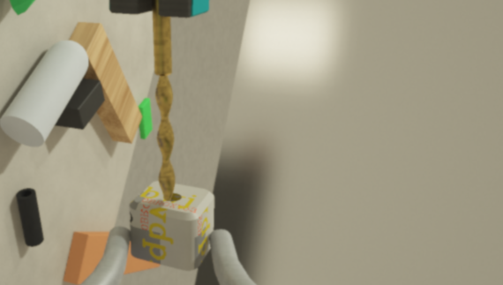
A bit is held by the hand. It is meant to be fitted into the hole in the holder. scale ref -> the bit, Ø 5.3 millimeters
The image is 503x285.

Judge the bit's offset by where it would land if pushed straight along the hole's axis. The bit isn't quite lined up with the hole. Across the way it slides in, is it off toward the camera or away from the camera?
toward
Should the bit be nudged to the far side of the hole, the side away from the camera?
Yes
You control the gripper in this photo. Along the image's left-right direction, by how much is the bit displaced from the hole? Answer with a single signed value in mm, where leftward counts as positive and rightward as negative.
+2 mm
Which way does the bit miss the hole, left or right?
left
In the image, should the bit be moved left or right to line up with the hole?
Right
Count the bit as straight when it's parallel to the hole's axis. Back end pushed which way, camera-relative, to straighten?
Toward the camera.
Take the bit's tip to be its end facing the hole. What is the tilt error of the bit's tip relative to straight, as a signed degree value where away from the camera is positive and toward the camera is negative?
-4°
